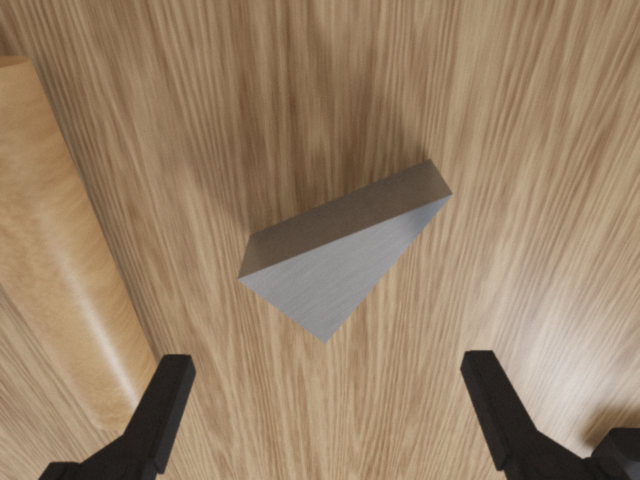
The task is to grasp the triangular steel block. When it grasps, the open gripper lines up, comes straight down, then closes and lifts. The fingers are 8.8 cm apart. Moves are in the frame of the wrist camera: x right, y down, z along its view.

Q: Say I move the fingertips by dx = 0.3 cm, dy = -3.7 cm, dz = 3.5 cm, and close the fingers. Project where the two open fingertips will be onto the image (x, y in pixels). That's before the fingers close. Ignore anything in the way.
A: [228, 248] and [438, 245]

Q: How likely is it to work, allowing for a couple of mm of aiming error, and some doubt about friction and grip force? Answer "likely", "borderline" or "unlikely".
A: borderline
